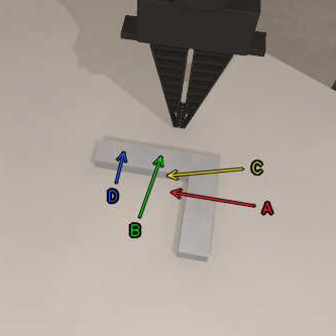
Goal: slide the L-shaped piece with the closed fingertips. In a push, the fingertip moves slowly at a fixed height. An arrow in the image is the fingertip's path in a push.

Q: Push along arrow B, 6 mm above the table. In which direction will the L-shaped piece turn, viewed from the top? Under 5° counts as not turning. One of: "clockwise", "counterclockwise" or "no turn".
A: clockwise
